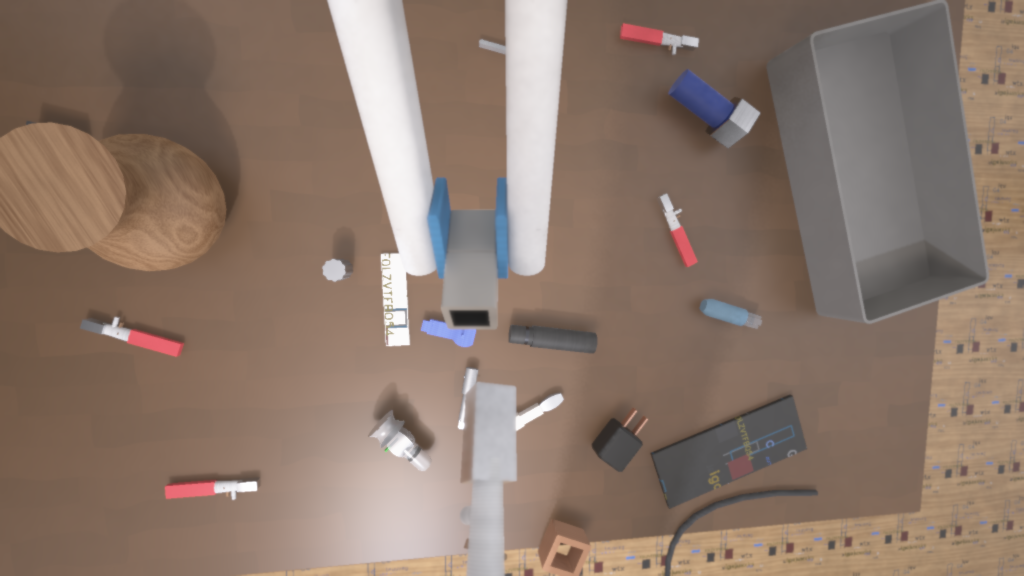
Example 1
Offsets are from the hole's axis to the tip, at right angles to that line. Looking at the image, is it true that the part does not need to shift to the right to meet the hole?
Yes

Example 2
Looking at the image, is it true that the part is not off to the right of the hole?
No

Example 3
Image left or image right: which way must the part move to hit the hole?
Image left

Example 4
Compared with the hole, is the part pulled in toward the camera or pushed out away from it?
Pulled in

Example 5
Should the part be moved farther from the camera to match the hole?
Yes

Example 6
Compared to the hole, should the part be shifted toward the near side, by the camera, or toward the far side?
Toward the far side, 4.2 mm.
